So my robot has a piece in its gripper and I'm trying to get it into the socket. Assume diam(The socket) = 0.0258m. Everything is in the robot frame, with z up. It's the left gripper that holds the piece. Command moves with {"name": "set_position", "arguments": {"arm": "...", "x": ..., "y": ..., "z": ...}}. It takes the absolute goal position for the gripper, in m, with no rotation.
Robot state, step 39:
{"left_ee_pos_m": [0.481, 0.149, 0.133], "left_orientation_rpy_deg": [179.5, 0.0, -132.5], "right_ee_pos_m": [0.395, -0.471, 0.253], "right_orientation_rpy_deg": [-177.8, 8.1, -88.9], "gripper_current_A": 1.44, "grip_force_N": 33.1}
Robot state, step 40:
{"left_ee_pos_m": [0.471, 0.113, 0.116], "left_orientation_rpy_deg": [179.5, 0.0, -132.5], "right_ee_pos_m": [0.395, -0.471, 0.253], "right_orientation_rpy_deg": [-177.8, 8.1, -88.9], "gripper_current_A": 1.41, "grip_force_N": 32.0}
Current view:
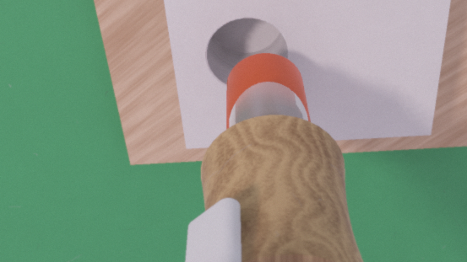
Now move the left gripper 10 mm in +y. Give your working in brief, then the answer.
Now at [0.471, 0.113, 0.116]
Move by [0.000, 0.010, 0.000]
x: 0.471 + 0.000 = 0.471
y: 0.113 + 0.010 = 0.123
z: 0.116 + 0.000 = 0.116
Answer: {"name": "set_position", "arguments": {"arm": "left", "x": 0.471, "y": 0.123, "z": 0.116}}

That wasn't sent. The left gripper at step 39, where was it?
[0.481, 0.149, 0.133]
